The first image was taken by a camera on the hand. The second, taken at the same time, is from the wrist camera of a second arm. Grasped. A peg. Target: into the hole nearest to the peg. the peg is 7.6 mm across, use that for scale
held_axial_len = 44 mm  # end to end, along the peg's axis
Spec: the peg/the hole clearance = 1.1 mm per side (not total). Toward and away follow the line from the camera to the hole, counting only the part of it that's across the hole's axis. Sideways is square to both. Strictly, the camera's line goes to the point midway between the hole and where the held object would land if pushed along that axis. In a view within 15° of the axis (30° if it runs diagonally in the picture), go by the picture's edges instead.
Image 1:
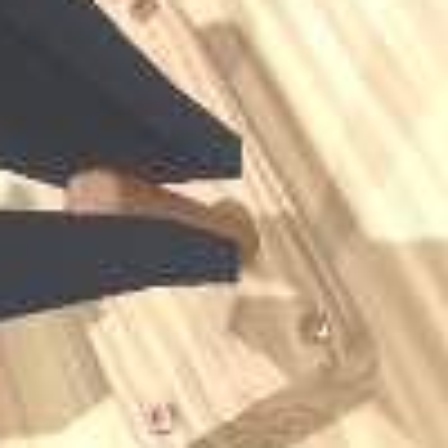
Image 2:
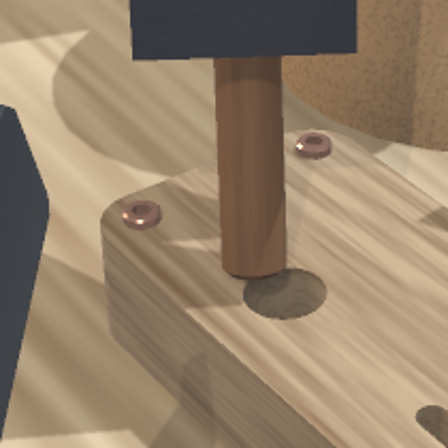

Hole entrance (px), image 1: (222, 228)
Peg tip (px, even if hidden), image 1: (238, 243)
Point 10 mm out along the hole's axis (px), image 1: (196, 199)
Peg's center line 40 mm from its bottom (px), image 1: (104, 200)
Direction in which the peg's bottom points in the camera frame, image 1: [0.33, 0.00, 0.94]
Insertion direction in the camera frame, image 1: [0.32, 0.28, 0.90]
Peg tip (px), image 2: (254, 271)
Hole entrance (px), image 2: (285, 292)
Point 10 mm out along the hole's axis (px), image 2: (284, 223)
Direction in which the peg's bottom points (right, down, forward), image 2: [-0.02, 0.96, 0.27]
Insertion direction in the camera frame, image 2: [-0.09, 0.85, 0.52]
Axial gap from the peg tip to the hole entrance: 0.0010 m
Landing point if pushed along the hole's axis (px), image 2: (255, 277)
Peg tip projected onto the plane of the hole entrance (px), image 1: (240, 246)

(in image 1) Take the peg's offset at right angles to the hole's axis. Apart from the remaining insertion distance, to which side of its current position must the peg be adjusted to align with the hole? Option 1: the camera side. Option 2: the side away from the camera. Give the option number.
2

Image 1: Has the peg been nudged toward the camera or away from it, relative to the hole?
Toward it

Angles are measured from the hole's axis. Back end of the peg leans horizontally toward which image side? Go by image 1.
Left

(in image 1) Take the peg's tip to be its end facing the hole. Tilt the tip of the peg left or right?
Left

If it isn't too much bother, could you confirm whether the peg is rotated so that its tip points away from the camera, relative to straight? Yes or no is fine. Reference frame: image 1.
Yes

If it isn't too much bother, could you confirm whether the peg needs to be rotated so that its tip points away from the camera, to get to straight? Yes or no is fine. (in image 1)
No

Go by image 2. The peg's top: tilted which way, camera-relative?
Away from the camera.

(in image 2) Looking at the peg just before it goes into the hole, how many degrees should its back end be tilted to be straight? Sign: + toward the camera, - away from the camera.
+16.5°
